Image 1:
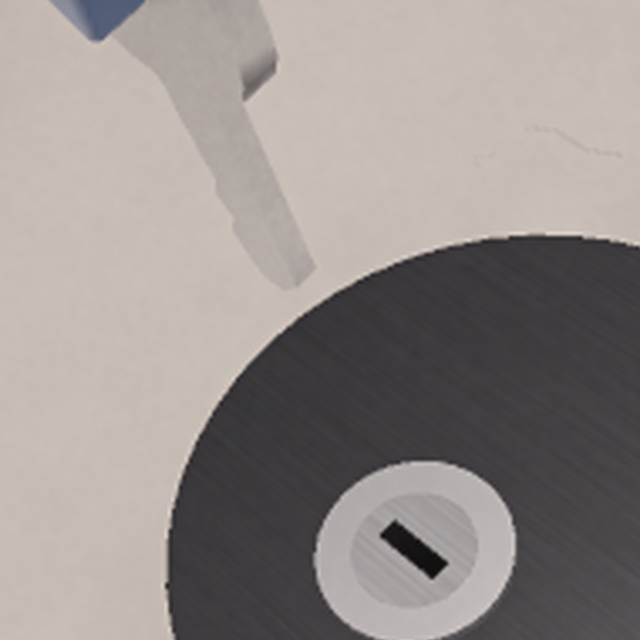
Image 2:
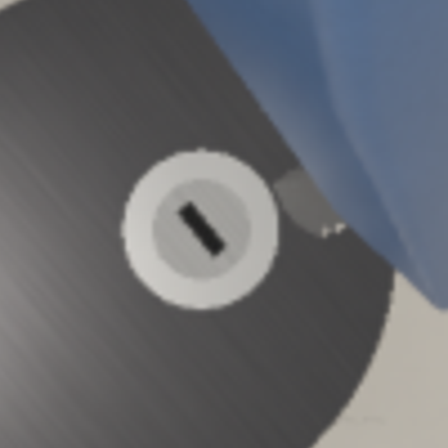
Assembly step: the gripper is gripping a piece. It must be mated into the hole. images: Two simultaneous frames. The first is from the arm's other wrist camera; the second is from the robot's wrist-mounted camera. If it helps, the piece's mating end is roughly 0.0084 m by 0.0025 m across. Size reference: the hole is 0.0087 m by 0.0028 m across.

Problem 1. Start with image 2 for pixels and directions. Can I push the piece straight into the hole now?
Yes. It's lined up and straight, so push it straight in.
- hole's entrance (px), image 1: [413, 549]
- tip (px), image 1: [284, 274]
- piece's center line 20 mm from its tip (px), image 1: [218, 135]
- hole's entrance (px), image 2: [201, 229]
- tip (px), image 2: [298, 209]
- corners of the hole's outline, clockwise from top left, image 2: [175, 212], [190, 200], [228, 246], [213, 258]
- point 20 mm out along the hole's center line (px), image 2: [232, 223]
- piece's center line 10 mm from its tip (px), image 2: [322, 204]
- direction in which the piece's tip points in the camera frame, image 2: [-0.34, -0.14, 0.93]
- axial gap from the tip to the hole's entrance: 54.1 mm
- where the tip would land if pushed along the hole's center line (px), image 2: [201, 229]
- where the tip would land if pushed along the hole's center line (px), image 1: [413, 549]
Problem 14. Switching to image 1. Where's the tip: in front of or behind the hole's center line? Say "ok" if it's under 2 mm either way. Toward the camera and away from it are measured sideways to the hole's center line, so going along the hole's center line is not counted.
ok
